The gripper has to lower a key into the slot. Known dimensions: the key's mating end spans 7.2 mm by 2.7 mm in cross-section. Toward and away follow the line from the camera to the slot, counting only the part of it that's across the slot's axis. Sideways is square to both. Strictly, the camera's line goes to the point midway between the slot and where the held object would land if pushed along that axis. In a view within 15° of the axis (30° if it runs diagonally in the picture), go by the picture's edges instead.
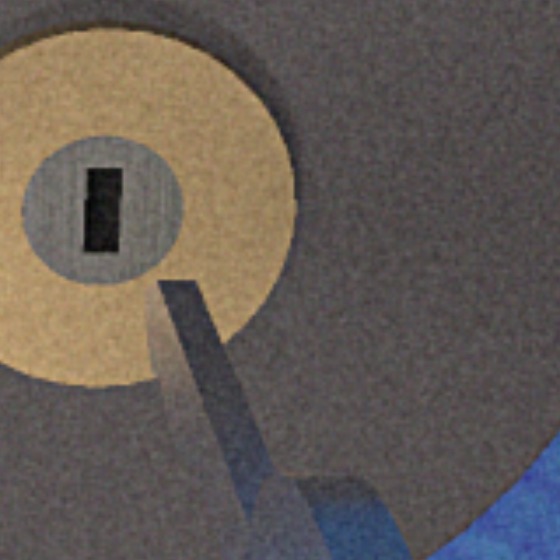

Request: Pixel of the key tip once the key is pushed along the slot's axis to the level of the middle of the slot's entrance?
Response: [102, 154]
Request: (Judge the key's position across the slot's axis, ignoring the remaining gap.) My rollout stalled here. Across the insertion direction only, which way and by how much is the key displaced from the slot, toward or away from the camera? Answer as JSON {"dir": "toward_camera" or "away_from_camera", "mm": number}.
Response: {"dir": "toward_camera", "mm": 4.6}
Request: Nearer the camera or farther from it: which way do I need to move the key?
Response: Farther from it.
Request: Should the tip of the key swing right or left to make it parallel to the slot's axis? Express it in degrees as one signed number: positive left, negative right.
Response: 1
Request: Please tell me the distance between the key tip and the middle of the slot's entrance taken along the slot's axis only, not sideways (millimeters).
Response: 24.8 mm
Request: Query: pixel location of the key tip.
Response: [164, 305]
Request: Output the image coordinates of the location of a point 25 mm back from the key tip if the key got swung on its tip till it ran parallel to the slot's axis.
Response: [254, 523]
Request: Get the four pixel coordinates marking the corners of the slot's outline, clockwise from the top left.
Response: [86, 167], [122, 168], [119, 254], [82, 253]
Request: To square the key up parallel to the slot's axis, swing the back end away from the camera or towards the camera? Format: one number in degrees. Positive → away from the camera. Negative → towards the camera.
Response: -1
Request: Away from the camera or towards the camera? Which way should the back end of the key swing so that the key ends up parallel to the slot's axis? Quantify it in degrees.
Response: Towards, 1 deg
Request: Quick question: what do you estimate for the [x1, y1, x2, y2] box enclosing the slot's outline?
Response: [82, 167, 122, 254]
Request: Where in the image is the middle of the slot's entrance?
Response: [102, 211]
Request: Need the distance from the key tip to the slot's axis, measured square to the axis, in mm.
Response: 4.9 mm
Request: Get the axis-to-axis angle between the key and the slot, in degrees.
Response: 1 deg
